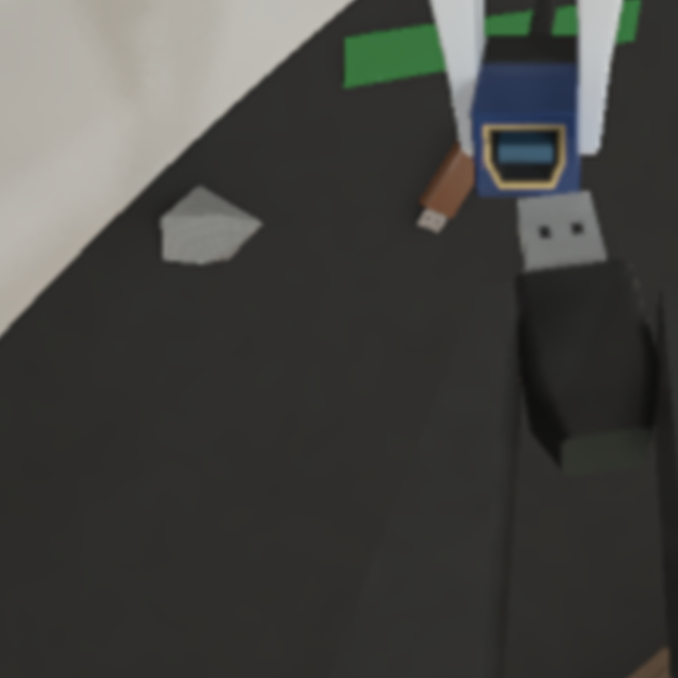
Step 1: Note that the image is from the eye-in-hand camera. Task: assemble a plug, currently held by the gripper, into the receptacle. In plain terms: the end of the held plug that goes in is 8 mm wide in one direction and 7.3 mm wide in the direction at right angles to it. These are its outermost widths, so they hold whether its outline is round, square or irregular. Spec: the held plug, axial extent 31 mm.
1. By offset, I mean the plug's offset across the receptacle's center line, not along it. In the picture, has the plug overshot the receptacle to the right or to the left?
It has overshot to the right.
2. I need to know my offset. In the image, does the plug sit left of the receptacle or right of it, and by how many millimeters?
Right of it, 4 mm
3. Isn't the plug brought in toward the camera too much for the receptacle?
No
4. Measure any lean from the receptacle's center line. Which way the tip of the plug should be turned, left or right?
It should be turned to the right.
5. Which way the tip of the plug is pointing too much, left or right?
It points too much to the left.
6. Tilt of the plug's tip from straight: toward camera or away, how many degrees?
Toward, 9°
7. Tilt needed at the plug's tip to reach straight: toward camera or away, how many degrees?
Away, 9°
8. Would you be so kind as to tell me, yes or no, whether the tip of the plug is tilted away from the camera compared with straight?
No
